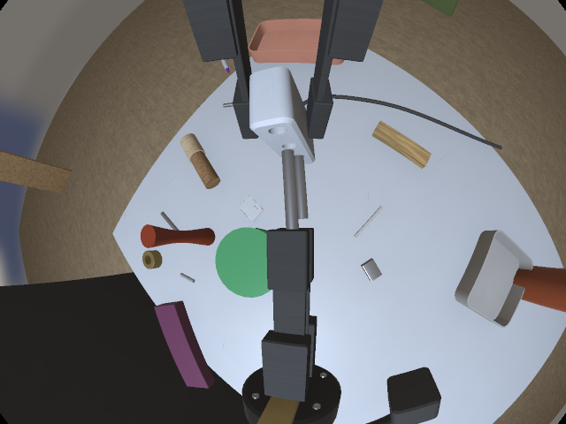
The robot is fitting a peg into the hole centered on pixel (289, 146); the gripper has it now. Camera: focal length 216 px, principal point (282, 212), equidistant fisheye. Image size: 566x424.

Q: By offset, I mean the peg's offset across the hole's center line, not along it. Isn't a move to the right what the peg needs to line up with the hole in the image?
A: Yes
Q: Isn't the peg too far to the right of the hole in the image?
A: No
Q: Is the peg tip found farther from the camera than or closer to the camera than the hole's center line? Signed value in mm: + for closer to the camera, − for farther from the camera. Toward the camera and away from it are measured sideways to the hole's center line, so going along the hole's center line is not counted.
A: -8.4
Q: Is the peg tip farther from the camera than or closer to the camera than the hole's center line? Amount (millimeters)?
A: farther, 8.4 mm
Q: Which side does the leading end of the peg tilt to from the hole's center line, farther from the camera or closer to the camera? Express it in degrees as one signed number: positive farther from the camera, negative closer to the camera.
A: +0.9
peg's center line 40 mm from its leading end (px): (292, 220)
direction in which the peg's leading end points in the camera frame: [-0.06, -1.00, 0.06]
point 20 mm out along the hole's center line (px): (292, 181)
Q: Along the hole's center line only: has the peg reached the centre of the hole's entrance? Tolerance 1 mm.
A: yes
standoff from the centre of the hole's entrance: 0.2 mm
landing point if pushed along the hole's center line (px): (287, 151)
